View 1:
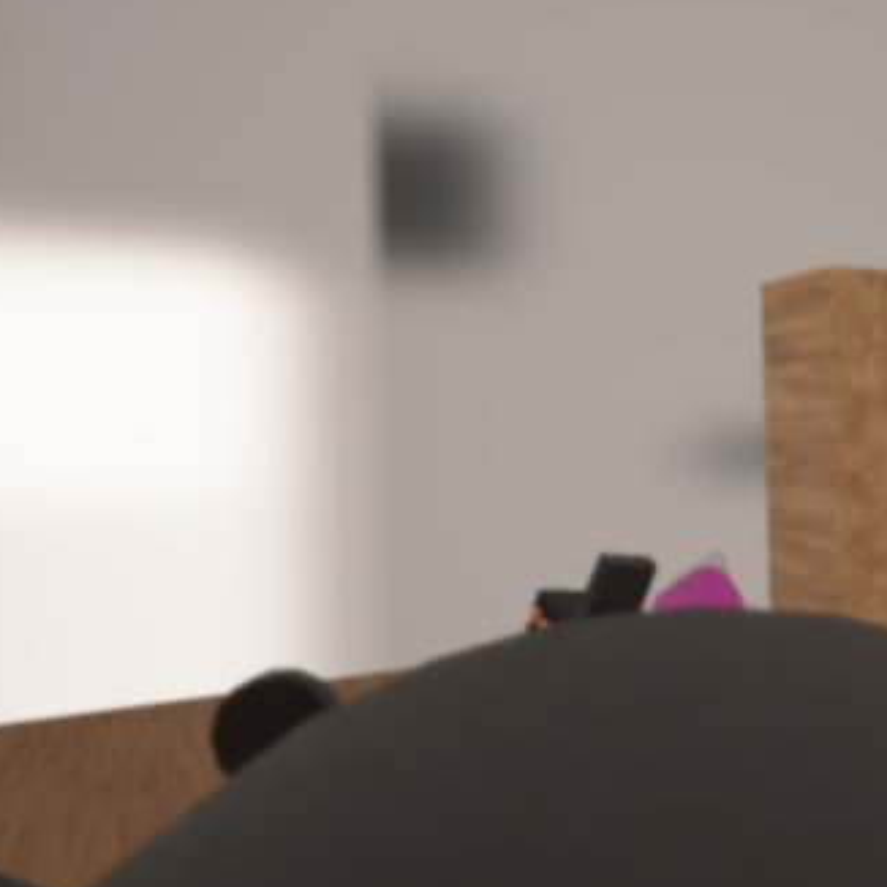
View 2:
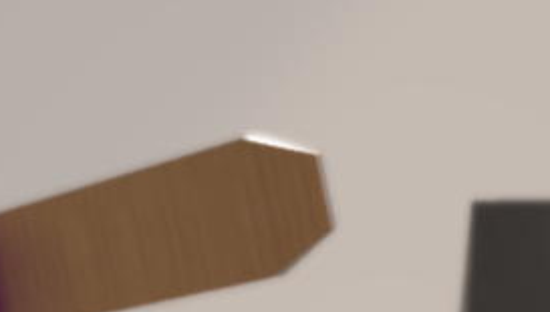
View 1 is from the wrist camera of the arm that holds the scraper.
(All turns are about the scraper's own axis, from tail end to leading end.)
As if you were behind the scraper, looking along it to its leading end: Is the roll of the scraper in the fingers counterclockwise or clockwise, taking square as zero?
Counterclockwise

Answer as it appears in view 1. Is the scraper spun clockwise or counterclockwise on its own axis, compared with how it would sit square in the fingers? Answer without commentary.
Counterclockwise
